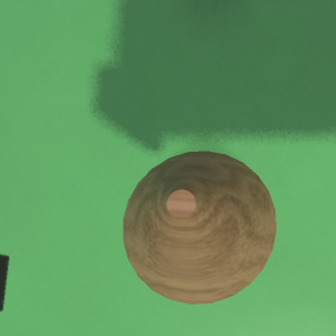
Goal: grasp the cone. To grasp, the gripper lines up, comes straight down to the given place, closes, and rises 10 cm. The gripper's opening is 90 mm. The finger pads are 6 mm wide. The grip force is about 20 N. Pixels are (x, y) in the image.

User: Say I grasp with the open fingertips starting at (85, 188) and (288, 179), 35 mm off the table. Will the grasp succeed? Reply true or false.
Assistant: false
